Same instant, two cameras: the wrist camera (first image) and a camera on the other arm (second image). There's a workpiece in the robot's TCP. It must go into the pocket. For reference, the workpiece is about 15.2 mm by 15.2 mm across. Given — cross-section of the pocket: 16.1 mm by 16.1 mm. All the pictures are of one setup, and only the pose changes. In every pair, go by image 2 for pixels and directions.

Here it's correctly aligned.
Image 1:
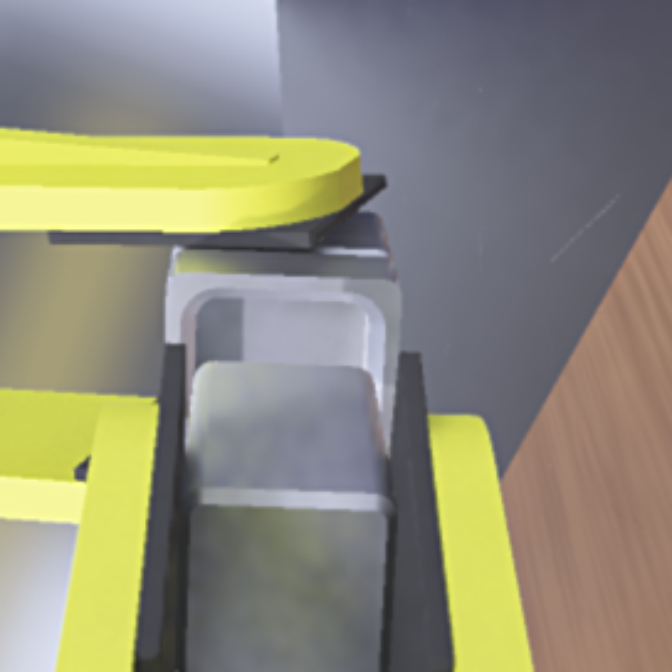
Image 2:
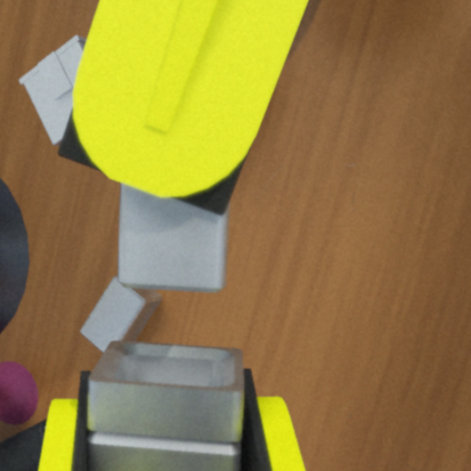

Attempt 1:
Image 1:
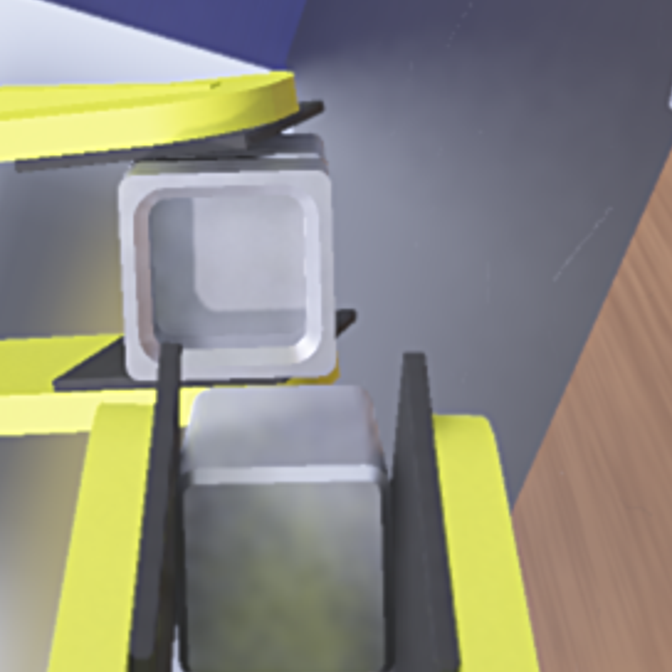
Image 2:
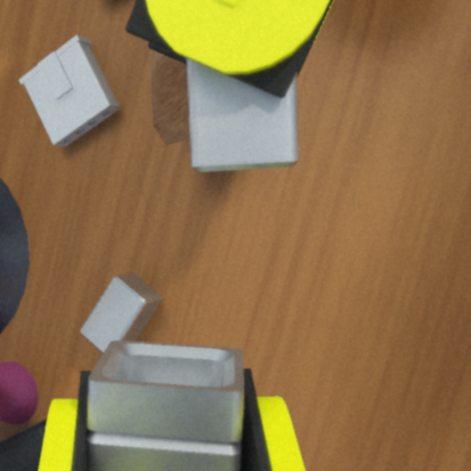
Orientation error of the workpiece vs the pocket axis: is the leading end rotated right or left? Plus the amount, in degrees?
5 deg right
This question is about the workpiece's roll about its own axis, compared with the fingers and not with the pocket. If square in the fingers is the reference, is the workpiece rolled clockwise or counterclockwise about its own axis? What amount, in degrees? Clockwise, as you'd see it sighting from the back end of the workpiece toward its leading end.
4 deg counterclockwise
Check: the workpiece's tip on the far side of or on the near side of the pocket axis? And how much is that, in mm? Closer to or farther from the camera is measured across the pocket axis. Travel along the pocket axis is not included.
5 mm to the far side
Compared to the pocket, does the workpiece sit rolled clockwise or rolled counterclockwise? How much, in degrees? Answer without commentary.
0 deg
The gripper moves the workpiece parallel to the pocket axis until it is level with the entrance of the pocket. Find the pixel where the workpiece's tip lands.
[234, 357]
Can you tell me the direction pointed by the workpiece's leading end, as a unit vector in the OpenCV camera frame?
[0.06, 0.99, 0.14]
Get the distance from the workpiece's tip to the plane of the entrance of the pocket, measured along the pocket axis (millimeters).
29
